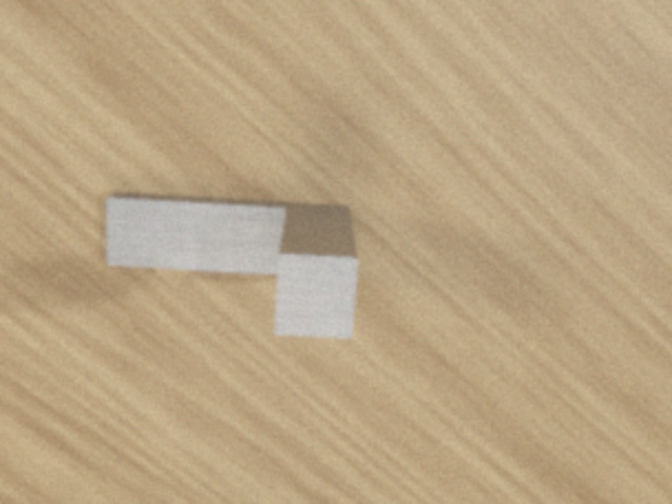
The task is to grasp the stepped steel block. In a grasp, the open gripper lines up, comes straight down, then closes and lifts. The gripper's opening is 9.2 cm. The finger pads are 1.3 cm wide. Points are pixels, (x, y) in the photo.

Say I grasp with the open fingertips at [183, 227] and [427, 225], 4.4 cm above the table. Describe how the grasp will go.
It's held firmly, and lifts cleanly.
